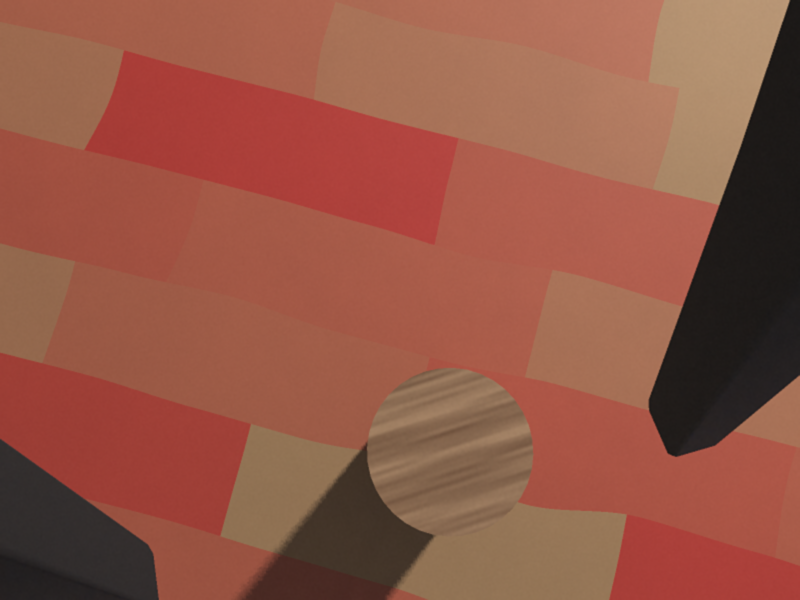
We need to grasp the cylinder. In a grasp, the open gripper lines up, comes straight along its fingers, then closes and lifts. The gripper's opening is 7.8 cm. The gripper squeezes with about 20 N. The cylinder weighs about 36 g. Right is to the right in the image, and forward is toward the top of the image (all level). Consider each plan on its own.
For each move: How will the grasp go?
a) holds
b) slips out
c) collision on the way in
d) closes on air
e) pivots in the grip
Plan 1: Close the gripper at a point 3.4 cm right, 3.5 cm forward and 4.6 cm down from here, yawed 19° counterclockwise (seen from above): c
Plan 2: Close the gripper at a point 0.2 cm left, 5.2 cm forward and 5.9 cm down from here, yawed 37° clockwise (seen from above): d
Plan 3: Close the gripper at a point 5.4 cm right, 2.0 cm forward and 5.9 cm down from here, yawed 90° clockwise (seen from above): d
